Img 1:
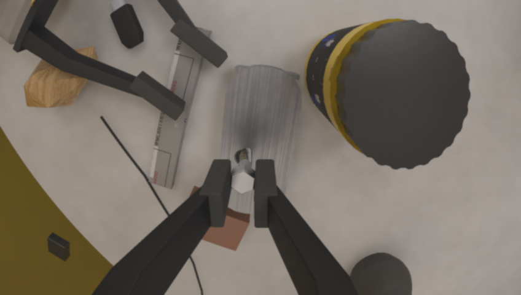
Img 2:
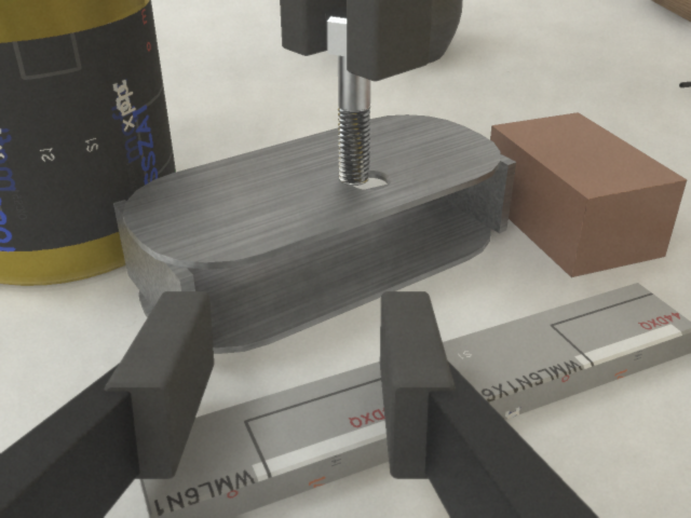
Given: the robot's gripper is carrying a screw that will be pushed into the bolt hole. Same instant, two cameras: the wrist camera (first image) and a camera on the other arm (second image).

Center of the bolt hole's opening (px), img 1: [242, 157]
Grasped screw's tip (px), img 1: [246, 153]
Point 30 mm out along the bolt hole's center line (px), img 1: [238, 178]
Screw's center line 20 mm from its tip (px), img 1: [244, 165]
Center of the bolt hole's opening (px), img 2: [370, 179]
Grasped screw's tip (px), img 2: [353, 179]
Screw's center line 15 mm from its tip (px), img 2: [354, 123]
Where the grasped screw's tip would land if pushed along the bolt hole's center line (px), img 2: [353, 179]
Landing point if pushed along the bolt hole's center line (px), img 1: [246, 153]

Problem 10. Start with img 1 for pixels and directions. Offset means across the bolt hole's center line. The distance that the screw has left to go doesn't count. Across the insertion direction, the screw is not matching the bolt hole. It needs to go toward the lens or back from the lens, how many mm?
Back from the lens, 3.3 mm.

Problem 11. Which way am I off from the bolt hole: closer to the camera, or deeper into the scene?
Closer to the camera.

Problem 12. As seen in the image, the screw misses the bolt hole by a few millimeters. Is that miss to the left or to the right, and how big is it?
To the right, 2.4 mm

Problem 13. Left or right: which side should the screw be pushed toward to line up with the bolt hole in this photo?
left

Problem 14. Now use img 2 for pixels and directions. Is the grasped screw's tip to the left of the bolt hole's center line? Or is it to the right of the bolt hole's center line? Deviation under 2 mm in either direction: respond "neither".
Left

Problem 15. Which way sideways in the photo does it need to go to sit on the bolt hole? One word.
right
